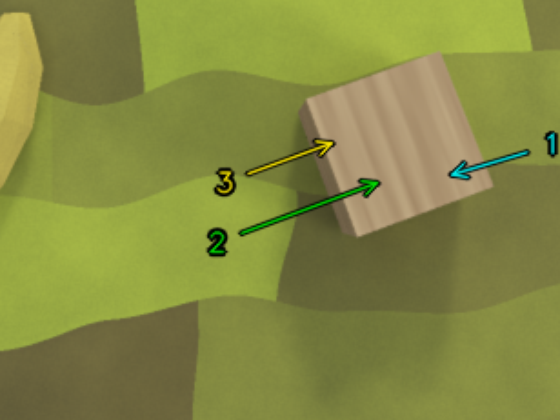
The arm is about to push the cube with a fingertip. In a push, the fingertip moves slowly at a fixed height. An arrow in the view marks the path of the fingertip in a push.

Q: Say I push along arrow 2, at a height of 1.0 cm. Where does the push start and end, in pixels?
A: From (241, 233) to (376, 182)

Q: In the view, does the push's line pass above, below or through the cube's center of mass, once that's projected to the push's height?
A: Below it

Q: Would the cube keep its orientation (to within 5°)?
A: No
